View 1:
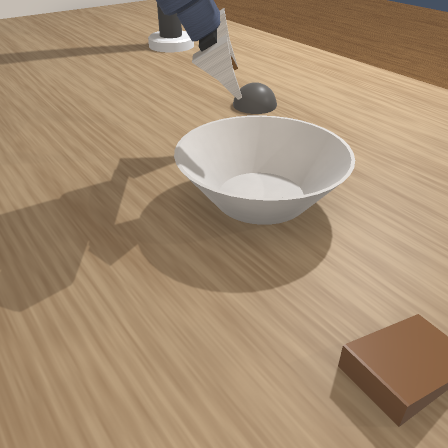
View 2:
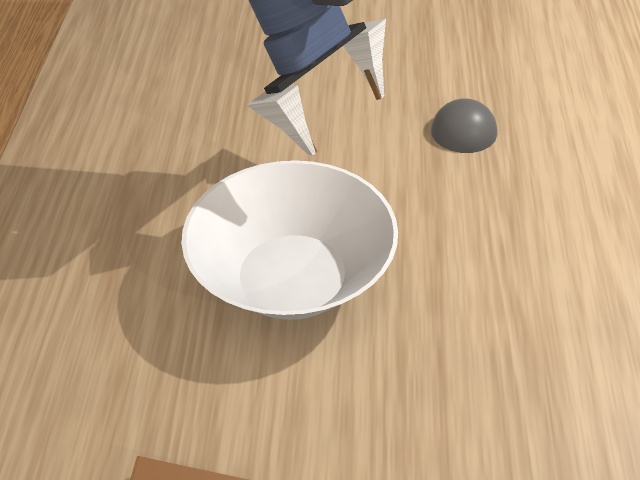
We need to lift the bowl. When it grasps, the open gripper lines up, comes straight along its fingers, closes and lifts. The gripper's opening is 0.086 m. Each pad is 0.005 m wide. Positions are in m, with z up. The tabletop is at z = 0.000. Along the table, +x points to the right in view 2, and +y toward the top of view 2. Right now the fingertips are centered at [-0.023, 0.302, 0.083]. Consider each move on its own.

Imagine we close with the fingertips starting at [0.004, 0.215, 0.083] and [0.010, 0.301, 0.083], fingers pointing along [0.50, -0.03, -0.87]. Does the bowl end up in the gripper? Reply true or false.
false

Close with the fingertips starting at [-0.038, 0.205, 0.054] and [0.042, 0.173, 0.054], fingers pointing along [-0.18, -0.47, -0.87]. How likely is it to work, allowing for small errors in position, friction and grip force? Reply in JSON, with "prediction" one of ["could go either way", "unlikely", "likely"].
{"prediction": "unlikely"}

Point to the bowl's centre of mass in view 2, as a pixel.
[291, 257]

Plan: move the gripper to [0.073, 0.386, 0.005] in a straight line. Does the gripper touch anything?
Yes.
